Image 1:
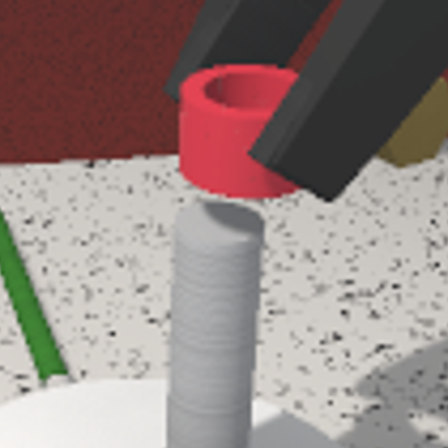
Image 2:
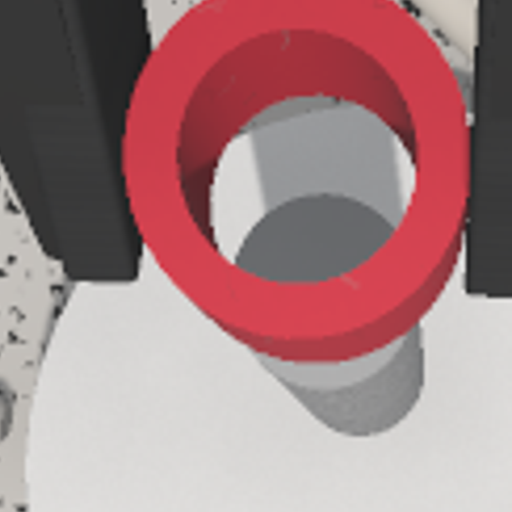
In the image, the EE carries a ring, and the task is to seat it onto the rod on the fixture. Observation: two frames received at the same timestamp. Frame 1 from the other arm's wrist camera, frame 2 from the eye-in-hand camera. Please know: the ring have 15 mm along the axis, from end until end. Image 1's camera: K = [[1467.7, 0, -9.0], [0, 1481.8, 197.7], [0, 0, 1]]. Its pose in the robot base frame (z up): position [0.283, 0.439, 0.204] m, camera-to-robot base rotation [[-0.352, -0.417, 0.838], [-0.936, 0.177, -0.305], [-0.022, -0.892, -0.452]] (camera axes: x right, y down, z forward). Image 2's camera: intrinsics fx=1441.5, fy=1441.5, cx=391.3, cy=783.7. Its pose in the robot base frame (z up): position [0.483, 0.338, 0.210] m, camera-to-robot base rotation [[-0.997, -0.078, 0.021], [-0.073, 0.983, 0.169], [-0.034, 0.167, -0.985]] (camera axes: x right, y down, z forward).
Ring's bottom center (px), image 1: (246, 169)
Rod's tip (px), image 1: (219, 221)
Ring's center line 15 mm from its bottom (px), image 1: (251, 93)
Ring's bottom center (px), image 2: (315, 207)
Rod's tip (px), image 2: (323, 292)
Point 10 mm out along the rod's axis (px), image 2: (313, 272)
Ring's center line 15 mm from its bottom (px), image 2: (297, 160)
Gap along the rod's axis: 9.7 mm
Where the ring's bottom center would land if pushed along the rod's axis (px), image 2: (324, 232)
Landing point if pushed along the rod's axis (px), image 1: (243, 216)
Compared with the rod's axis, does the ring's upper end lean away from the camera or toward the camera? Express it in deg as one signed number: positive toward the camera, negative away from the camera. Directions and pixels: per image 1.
0
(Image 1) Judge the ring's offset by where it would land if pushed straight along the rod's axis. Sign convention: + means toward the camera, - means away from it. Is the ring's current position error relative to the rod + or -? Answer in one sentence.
The error is -.
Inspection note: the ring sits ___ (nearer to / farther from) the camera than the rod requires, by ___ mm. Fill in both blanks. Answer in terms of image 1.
Farther from, 2.8 mm
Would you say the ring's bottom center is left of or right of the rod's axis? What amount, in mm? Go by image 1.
Right, 4.4 mm
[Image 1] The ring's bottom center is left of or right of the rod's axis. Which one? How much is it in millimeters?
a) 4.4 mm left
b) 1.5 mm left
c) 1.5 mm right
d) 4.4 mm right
d
